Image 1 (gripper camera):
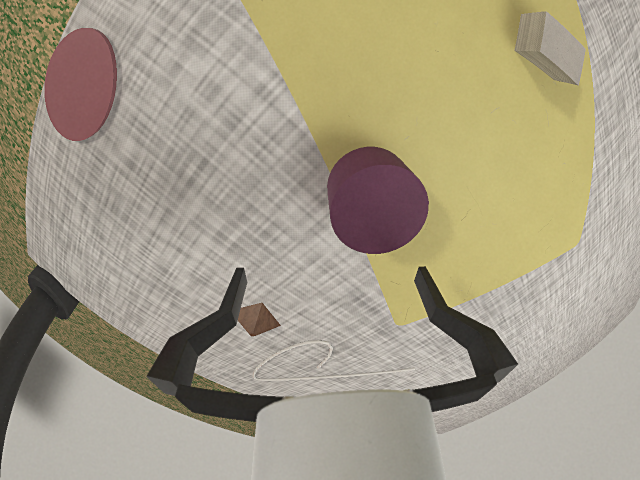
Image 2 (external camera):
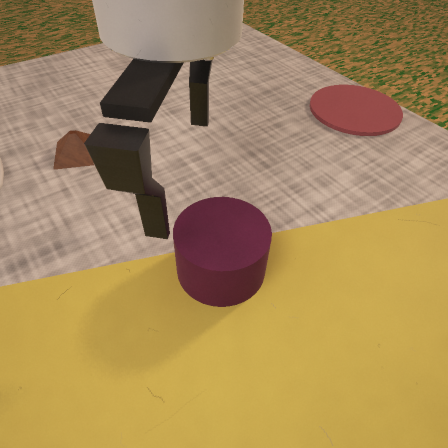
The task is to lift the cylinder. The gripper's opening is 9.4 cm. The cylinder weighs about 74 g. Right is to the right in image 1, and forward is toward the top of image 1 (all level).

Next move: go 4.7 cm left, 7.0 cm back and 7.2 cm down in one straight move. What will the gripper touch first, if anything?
The table
